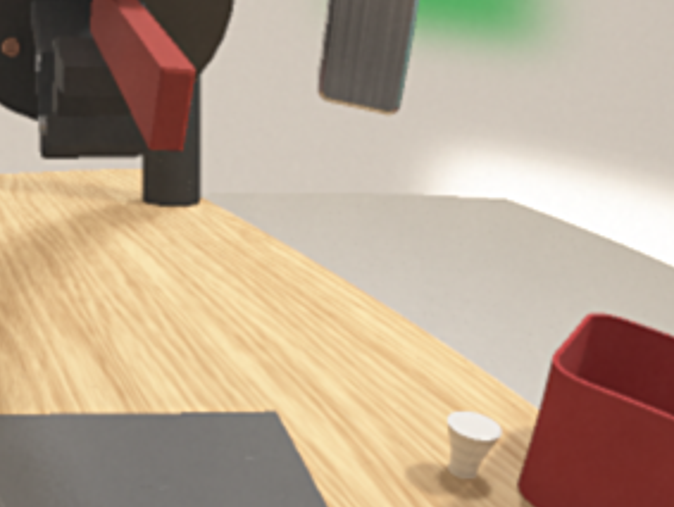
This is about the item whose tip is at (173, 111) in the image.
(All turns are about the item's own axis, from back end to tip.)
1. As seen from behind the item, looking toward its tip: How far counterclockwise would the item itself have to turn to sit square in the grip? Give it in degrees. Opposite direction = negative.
-4
